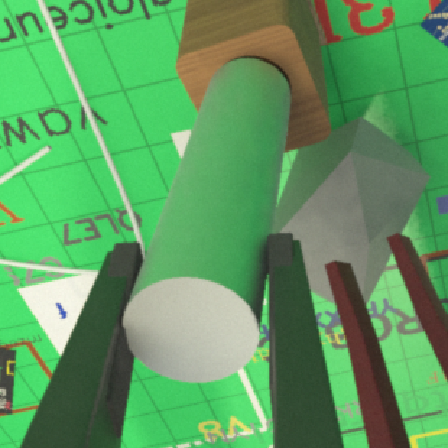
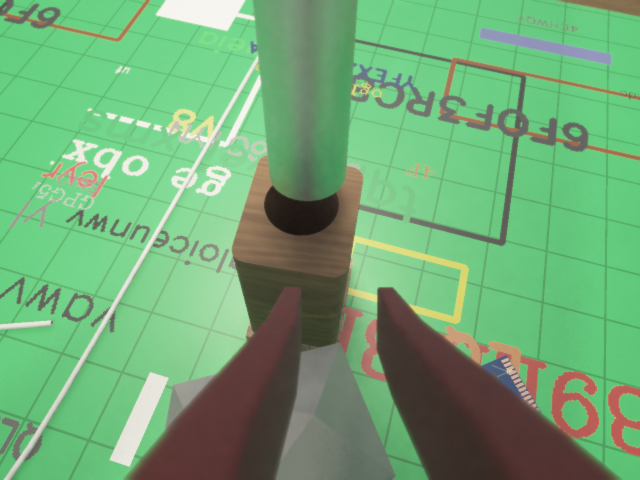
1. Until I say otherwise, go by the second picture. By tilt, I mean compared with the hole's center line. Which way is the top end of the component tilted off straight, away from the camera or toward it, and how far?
Away from the camera, 8 degrees

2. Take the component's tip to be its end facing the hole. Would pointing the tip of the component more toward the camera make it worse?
Yes

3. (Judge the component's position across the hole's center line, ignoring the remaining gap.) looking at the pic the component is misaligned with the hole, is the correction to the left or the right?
to the left

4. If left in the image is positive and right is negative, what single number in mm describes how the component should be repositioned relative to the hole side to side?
+2 mm

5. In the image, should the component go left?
Yes

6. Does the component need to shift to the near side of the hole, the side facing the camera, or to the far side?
near
